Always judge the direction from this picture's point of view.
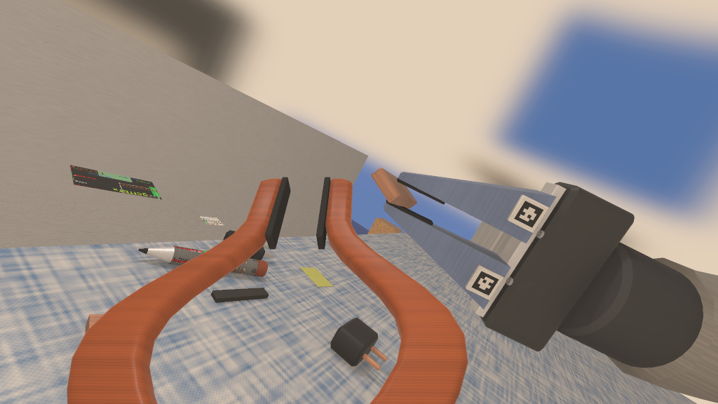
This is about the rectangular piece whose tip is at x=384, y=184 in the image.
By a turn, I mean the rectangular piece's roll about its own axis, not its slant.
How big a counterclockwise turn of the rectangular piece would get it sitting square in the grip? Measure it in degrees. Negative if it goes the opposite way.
26
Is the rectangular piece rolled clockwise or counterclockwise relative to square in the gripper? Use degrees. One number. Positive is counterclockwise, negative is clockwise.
-26
